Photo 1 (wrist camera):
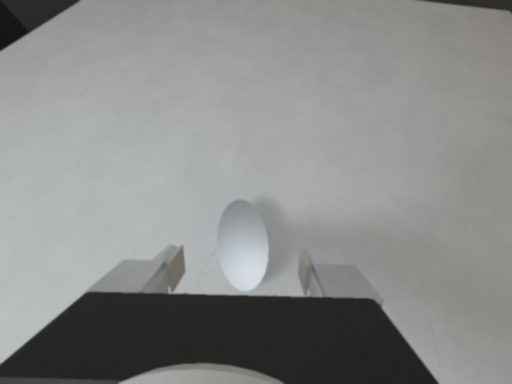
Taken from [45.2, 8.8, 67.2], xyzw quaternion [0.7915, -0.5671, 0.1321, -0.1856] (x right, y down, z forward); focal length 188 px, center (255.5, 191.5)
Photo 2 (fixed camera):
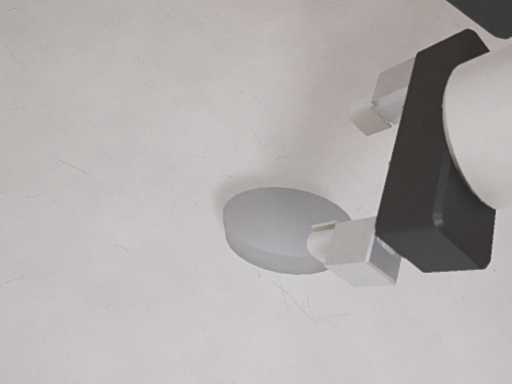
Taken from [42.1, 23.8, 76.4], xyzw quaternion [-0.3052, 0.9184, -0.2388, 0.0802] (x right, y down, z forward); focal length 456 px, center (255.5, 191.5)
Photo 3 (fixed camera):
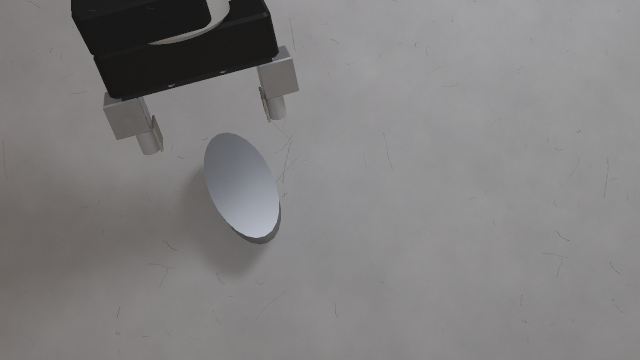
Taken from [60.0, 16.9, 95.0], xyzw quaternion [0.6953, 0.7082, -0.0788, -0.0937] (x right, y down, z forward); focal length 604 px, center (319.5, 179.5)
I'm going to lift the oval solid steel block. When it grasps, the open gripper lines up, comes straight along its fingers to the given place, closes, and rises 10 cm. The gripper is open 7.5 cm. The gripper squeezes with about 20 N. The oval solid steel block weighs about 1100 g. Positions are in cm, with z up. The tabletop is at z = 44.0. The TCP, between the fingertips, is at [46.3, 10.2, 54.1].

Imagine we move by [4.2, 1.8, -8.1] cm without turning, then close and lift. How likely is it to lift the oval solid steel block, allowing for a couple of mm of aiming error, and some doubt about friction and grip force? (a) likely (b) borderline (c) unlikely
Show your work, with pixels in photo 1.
Open fingertips: [212, 225] and [277, 226]
Their height above the table: 2.1 cm
Way in: clear.
The fingers overlap it by 2.9 cm from their tips.
Width at the pads: 5.2 cm
Once gripped, the pads press on it head-on.
Weight: about 1100 g
Center of mass: [243, 243]
The pads can hold that.
Answer: a

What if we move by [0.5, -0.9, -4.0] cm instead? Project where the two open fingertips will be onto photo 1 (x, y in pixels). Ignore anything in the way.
[212, 261] and [300, 263]

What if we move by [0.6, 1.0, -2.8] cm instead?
[189, 251] and [281, 253]

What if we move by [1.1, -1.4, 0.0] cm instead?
[210, 249] and [322, 251]

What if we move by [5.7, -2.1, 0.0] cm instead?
[244, 194] and [342, 195]
